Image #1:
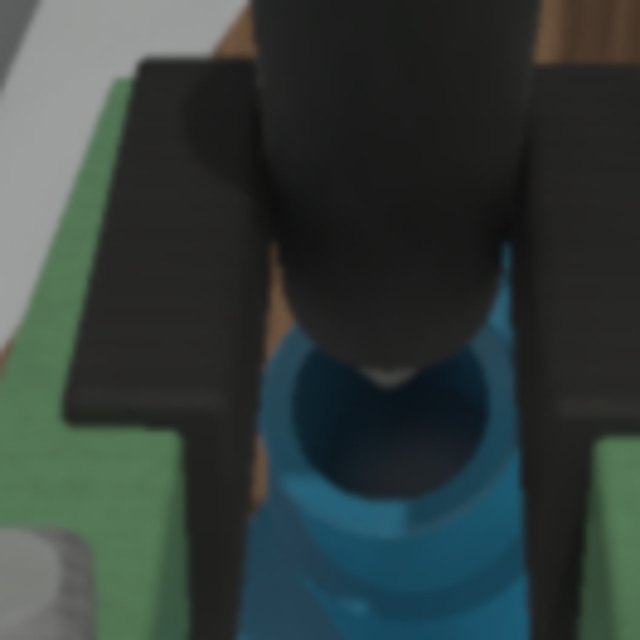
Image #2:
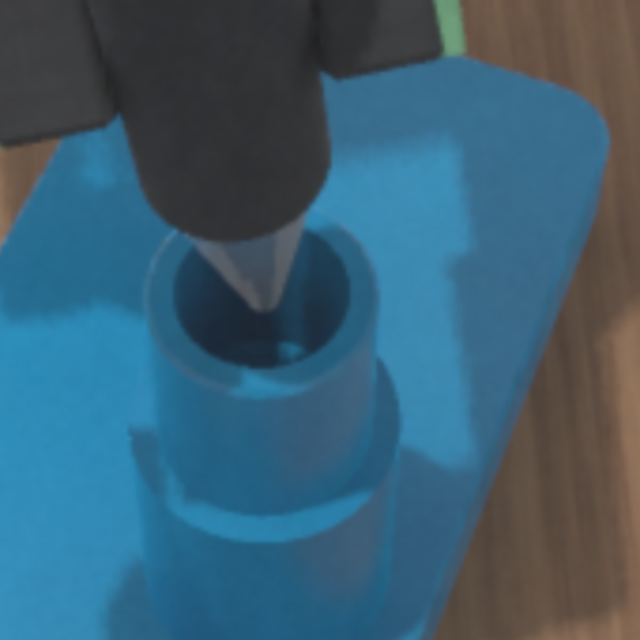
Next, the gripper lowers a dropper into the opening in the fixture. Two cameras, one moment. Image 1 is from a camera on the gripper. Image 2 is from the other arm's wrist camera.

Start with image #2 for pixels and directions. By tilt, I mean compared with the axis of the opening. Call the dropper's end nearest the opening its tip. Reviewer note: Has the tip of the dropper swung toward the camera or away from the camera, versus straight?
The tip has swung 3.1° away from the camera.
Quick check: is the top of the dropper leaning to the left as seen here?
Yes.
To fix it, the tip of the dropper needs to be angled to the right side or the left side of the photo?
It needs to be angled to the left side.
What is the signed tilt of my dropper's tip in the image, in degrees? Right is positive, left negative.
5.4°
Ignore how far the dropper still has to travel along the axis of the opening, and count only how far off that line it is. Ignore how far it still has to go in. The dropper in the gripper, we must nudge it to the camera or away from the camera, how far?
Away from the camera, 2 mm.
